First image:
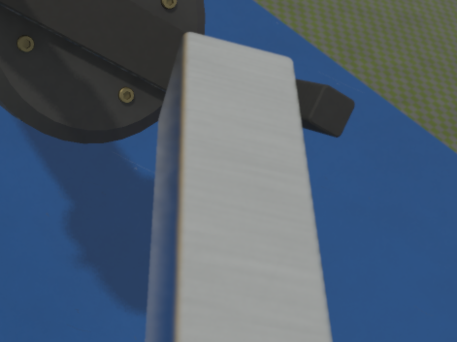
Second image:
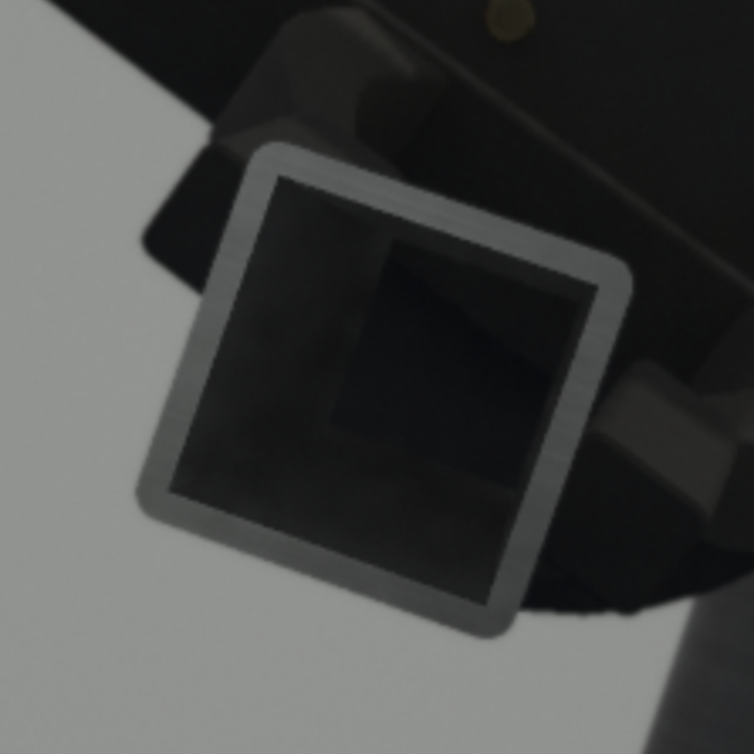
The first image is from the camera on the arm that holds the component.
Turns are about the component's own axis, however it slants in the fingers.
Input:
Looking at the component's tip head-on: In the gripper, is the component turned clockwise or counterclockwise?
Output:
counterclockwise
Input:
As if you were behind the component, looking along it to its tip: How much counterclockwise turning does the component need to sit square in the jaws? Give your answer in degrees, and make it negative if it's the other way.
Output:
+18
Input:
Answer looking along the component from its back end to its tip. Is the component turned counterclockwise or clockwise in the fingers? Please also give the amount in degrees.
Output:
18° clockwise
